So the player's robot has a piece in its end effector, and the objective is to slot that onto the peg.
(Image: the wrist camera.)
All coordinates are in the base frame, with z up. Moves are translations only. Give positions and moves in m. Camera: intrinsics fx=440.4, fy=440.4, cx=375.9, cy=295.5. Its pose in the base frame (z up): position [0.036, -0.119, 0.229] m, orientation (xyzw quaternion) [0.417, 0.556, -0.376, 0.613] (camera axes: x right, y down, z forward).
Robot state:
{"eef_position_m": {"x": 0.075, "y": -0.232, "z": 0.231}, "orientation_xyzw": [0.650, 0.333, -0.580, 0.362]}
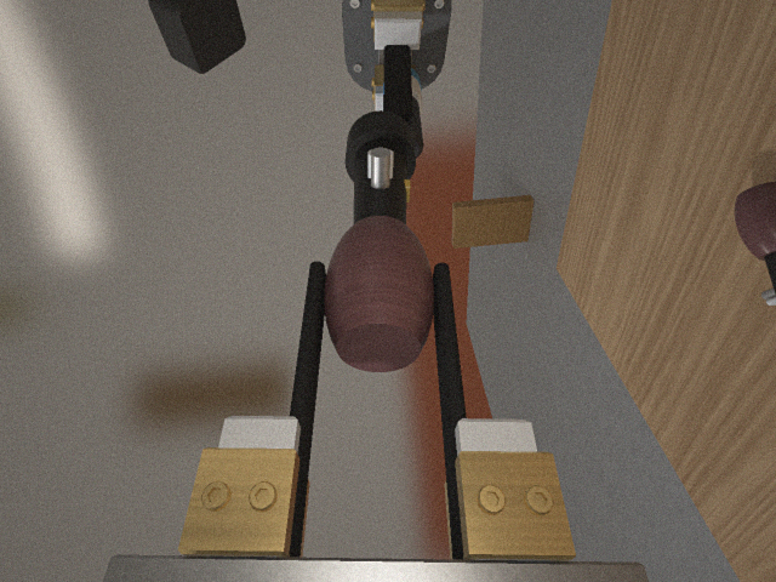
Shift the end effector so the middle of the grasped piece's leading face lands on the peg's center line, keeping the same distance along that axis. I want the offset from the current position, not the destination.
{"x": 0.008, "y": -0.003, "z": -0.010}

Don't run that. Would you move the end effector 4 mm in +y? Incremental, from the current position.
{"x": 0.000, "y": 0.004, "z": 0.000}
